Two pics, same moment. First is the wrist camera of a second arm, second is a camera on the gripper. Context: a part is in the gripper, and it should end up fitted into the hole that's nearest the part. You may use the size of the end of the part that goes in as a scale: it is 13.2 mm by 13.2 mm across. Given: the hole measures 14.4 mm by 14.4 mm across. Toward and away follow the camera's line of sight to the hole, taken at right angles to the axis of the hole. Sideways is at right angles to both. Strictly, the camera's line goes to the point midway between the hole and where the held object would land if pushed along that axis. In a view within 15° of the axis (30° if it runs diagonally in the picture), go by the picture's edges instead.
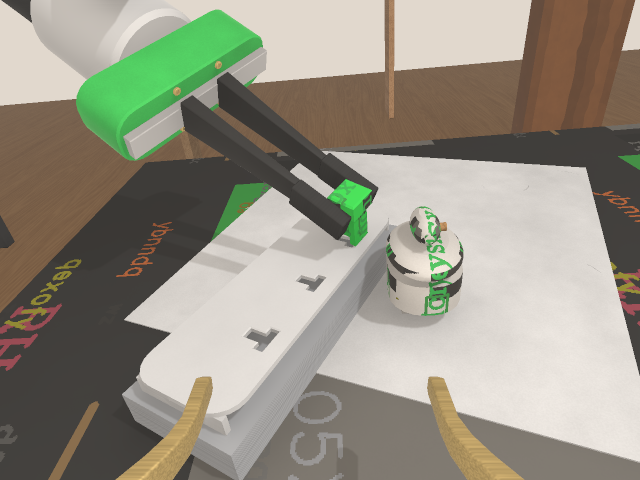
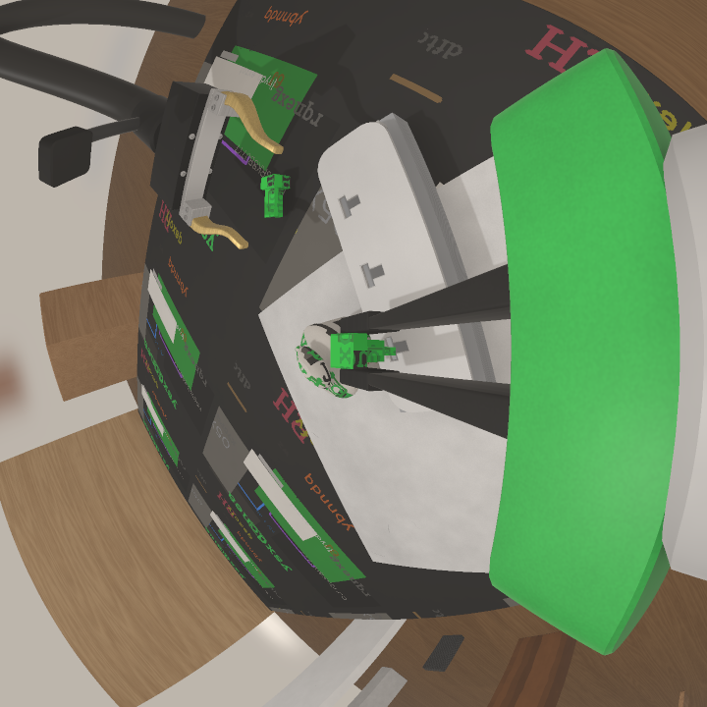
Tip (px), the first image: [353, 235]
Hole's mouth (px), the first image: [346, 238]
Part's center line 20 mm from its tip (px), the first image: [351, 213]
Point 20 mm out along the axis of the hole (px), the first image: [344, 211]
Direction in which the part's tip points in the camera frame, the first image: [0.12, 0.65, 0.75]
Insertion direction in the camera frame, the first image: [0.09, 0.85, 0.53]
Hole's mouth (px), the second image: [396, 347]
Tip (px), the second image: [387, 351]
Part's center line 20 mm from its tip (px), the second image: [363, 351]
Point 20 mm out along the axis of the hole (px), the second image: [378, 356]
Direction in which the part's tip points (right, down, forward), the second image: [0.73, 0.00, 0.68]
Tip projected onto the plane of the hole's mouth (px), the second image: [390, 349]
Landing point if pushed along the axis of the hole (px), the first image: [353, 240]
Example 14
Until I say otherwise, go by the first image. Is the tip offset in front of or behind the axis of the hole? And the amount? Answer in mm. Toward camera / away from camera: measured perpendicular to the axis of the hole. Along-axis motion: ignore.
2.2 mm in front
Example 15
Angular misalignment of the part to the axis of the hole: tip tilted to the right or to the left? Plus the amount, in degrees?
2° right
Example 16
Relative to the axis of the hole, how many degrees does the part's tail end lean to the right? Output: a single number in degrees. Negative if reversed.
-2
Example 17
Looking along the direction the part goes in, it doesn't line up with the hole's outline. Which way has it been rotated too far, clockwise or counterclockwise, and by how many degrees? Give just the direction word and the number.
clockwise 11
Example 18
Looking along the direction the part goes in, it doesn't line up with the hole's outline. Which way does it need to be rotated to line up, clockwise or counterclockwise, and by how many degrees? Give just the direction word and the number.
counterclockwise 11
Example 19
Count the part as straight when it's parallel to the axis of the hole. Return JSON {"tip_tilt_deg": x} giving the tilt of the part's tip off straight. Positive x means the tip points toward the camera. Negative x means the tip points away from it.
{"tip_tilt_deg": -17}
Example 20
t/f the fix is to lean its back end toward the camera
false
